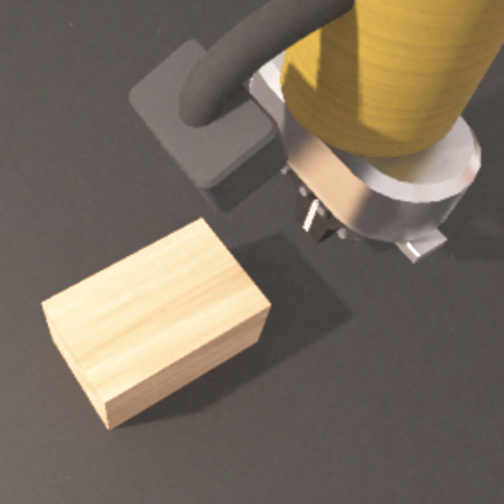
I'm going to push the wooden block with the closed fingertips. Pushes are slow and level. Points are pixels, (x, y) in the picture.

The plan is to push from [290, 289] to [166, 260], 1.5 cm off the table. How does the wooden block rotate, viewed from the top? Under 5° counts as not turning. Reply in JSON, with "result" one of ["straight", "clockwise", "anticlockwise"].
{"result": "anticlockwise"}
